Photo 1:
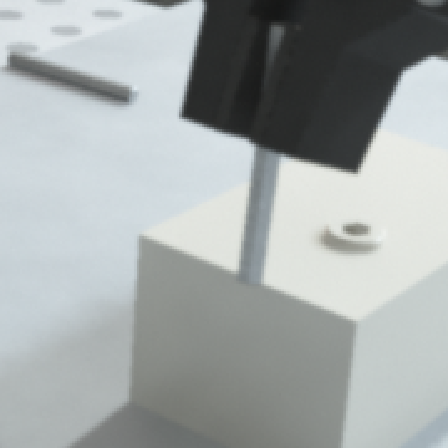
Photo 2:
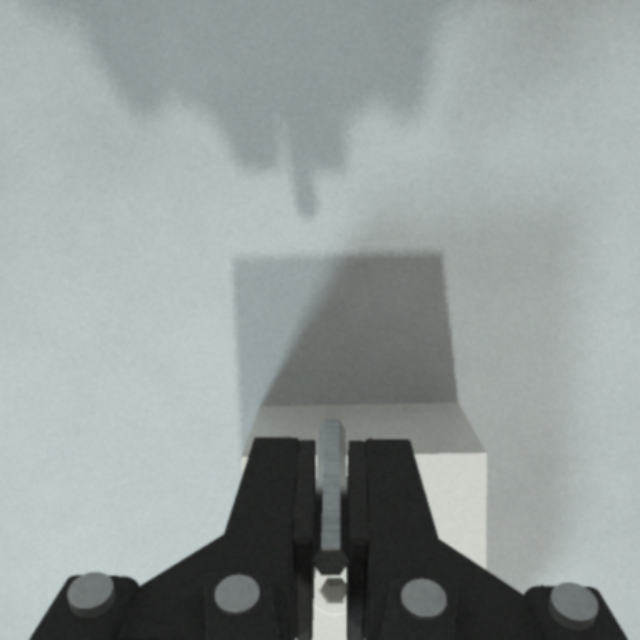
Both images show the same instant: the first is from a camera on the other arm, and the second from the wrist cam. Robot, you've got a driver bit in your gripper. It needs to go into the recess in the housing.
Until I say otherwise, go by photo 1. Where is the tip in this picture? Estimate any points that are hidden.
(250, 280)
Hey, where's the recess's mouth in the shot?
(355, 229)
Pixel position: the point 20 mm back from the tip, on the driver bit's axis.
(267, 156)
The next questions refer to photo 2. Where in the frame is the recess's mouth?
(334, 589)
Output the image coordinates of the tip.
(332, 429)
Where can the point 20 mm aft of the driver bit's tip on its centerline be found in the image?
(331, 484)
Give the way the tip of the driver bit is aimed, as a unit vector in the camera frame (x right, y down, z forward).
[0.03, -0.24, 0.97]
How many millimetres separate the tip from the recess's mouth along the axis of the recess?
1.4 mm
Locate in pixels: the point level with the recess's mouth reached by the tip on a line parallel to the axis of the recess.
(332, 426)
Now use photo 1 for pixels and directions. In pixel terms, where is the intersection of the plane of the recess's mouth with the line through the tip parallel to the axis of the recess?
(249, 288)
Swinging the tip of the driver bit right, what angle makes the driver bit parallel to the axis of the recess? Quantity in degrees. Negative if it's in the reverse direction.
2.5
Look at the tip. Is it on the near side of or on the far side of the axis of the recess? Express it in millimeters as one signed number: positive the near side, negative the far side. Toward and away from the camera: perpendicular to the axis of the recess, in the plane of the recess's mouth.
25.3
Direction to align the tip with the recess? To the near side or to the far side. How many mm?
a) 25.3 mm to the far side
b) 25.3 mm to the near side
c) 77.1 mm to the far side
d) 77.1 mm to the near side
a
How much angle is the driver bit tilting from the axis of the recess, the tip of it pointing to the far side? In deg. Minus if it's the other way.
-4.3
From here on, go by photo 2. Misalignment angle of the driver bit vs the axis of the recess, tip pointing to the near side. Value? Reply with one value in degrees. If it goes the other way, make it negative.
5.0
